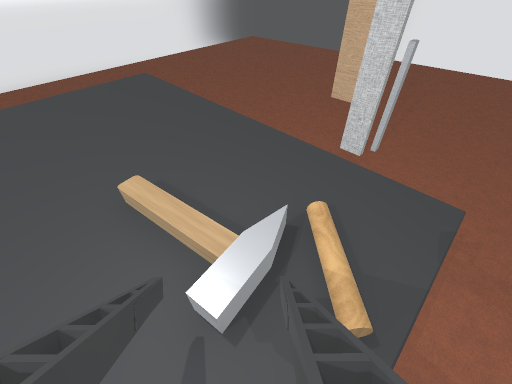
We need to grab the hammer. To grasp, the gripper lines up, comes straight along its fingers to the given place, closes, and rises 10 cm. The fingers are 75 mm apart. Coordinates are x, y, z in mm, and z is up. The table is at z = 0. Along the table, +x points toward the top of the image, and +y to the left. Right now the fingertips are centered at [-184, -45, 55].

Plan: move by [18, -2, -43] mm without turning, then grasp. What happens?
It swings in the fingers, since they grip too far from its center of mass.

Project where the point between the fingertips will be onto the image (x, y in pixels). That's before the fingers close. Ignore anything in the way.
[232, 290]

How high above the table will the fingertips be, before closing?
11 mm

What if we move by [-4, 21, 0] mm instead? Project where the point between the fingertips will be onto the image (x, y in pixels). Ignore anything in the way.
[187, 293]

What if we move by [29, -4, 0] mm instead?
[231, 247]

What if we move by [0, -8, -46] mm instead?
[239, 314]

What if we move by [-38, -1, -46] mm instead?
[224, 376]
